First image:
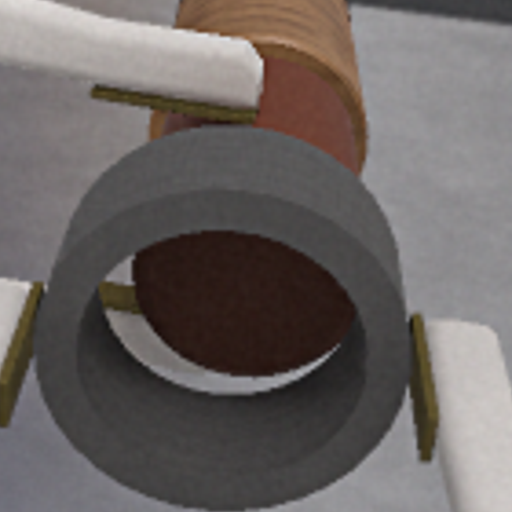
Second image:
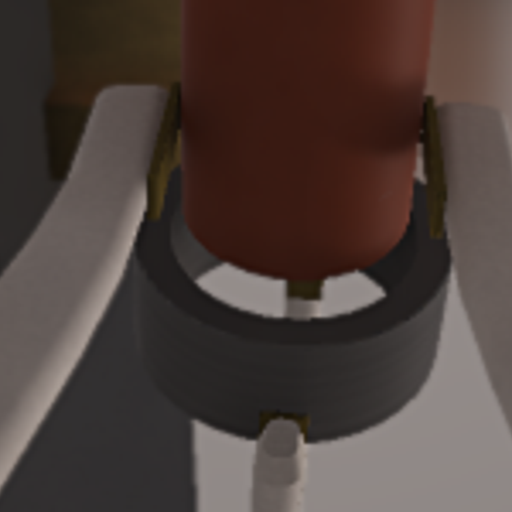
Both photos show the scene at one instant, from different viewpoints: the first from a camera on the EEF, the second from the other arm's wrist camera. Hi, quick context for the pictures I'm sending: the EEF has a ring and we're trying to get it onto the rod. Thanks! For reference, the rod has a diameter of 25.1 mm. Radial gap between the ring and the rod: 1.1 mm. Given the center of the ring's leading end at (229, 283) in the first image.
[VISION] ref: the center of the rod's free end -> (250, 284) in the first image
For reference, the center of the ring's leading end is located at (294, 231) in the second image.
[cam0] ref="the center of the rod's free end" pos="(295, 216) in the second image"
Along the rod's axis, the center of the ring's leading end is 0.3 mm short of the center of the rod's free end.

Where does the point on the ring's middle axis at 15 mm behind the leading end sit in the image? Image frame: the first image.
(221, 356)
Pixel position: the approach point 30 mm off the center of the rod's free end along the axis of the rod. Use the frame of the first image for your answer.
(241, 448)
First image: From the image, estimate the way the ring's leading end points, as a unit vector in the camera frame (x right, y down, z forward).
[0.11, -0.25, 0.96]
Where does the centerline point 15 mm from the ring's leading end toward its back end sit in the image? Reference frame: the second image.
(287, 325)
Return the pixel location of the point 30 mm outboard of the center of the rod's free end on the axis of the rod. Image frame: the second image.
(283, 390)
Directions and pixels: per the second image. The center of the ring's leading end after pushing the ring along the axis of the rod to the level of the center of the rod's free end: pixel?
(294, 229)
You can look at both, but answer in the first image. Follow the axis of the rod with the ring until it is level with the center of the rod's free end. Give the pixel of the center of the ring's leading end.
(229, 281)
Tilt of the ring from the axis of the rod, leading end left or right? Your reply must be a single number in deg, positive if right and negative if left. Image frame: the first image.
0
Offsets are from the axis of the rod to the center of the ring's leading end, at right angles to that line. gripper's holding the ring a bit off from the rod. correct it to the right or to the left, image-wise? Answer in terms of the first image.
to the right
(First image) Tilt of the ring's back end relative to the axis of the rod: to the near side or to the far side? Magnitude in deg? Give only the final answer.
0°
